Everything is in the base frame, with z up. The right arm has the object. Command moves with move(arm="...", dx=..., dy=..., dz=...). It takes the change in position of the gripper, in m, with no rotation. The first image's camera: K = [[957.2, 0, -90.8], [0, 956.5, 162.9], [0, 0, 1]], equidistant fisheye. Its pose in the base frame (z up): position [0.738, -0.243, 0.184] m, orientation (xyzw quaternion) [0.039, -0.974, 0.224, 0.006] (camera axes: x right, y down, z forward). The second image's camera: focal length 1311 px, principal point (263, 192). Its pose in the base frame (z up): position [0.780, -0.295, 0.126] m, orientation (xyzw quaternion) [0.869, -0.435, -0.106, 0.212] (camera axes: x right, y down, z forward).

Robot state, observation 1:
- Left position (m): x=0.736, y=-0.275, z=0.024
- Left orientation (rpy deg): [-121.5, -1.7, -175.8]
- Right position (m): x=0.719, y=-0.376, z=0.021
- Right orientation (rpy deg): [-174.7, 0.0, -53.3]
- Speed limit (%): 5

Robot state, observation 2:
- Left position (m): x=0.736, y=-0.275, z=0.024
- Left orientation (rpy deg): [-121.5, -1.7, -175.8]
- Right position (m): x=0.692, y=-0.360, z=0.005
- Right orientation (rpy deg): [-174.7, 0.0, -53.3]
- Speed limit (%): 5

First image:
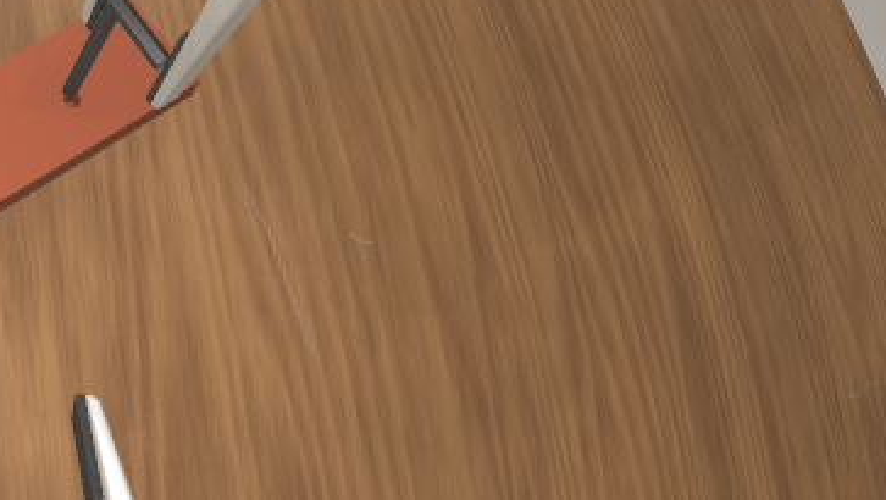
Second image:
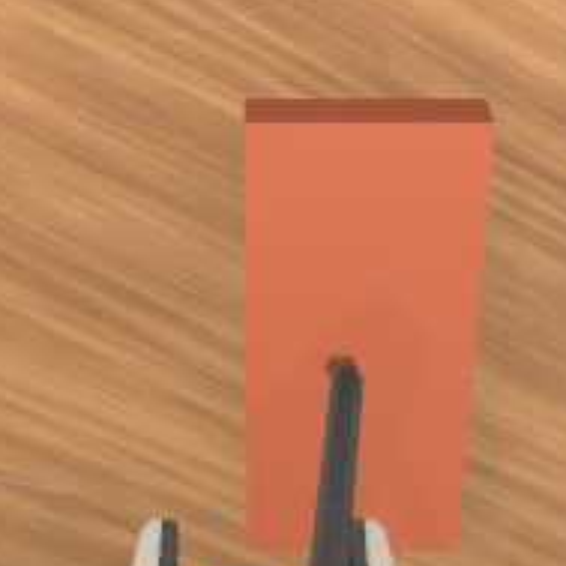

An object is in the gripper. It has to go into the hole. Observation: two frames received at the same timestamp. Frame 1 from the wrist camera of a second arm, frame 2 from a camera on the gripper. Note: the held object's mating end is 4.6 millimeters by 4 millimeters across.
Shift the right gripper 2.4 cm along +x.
move(arm="right", dx=0.024, dy=0.000, dz=0.000)
